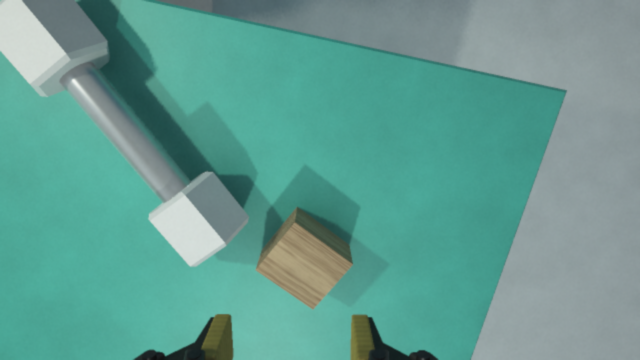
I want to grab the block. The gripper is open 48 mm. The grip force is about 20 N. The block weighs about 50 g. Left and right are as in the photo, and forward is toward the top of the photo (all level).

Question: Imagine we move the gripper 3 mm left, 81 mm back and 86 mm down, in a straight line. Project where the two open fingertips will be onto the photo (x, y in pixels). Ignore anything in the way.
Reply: (260, 358) and (332, 358)

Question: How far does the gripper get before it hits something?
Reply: All the way

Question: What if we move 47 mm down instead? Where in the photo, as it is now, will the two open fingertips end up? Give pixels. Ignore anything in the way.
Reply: (251, 277) and (343, 277)

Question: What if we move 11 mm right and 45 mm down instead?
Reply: (271, 279) and (364, 280)

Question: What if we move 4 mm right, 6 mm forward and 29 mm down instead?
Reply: (253, 285) and (355, 286)

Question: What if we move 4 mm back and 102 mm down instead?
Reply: (264, 241) and (338, 241)

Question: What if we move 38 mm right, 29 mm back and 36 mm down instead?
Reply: (323, 338) and (417, 338)
